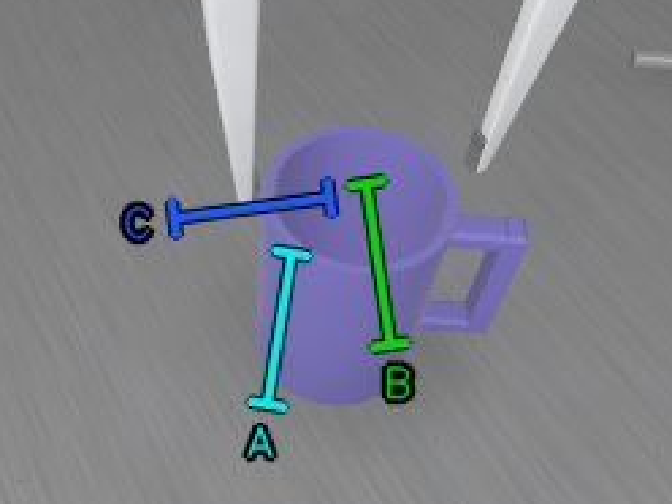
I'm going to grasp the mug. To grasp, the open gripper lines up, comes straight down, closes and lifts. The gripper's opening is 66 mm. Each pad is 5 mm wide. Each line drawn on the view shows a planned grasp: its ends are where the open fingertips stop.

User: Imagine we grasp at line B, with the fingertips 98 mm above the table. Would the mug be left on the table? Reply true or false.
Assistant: true
